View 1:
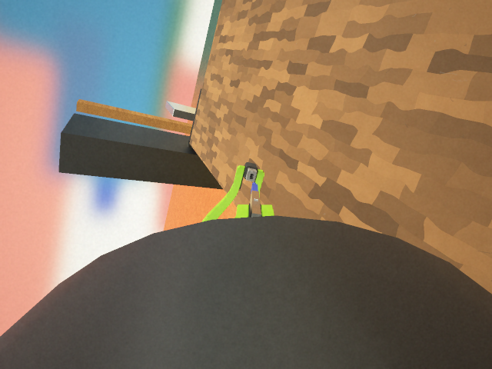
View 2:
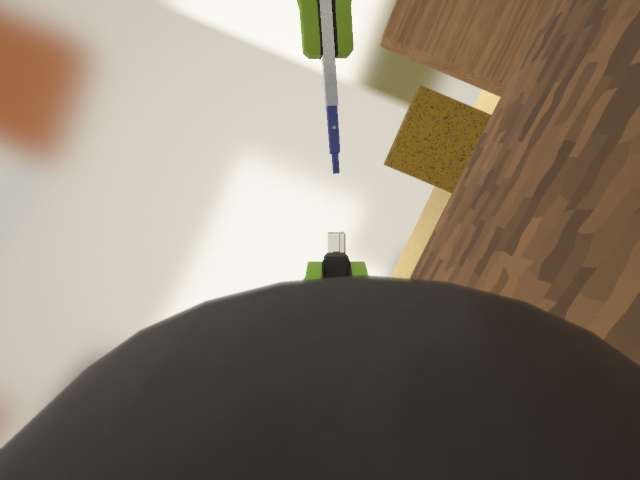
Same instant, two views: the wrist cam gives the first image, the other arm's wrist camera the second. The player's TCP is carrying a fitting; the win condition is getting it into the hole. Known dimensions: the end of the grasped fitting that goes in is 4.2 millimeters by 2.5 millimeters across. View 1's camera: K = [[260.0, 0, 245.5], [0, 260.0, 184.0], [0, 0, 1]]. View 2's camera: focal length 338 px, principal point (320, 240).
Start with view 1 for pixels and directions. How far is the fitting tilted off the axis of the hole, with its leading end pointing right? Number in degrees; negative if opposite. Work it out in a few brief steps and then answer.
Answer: Leading end at (254, 185)
50 mm back along its center line: (255, 209)
If it were straight, that would be at (260, 210)
The difference has a component of 5.3 px left
At about 1.78 px/mm, that's 5.3 / 1.78 = 3.0 mm
Its back end leans asin(3.0 / 50) = 3° that way, so its leading end points right
Answer: 3
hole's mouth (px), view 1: (251, 176)
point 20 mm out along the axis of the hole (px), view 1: (253, 183)
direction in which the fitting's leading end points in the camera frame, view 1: [0.02, -0.27, 0.96]
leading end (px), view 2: (336, 173)
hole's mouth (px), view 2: (336, 232)
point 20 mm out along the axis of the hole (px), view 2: (336, 185)
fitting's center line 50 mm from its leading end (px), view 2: (327, 45)
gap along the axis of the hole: 25.0 mm
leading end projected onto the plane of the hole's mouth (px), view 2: (336, 232)
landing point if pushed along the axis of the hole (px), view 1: (251, 176)
